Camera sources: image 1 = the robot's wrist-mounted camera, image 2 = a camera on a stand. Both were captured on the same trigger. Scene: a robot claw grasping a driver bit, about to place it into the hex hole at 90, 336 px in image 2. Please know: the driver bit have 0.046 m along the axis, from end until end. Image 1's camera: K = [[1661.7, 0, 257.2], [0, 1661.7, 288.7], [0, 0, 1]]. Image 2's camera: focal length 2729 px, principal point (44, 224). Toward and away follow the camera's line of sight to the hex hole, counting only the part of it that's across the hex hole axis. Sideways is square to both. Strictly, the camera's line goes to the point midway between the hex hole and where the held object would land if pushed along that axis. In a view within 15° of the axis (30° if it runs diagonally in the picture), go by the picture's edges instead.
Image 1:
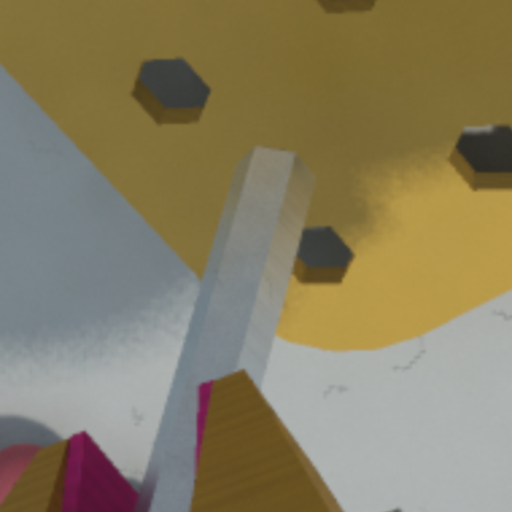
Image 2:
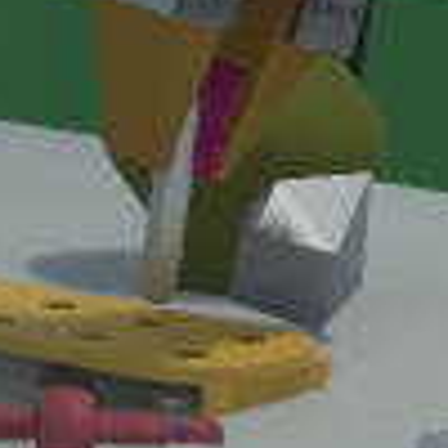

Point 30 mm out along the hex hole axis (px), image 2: (97, 189)
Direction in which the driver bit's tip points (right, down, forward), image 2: [-0.10, 0.86, 0.50]

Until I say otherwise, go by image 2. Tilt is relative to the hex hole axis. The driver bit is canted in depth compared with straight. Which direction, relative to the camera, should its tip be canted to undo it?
Toward the camera

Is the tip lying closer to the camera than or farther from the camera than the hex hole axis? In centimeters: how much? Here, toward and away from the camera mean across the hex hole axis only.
Farther, 0.18 cm

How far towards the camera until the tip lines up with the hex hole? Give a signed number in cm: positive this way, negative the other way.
0.18

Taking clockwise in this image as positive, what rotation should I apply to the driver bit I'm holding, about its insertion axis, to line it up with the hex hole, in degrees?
-13°

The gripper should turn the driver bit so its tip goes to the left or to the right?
So the tip goes to the right.
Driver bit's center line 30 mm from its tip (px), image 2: (174, 167)
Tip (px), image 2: (155, 296)
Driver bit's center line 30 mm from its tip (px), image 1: (200, 440)
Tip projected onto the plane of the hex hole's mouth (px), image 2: (153, 338)
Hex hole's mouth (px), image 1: (170, 91)
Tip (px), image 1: (277, 166)
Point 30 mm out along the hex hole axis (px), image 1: (83, 263)
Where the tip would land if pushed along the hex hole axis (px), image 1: (294, 121)
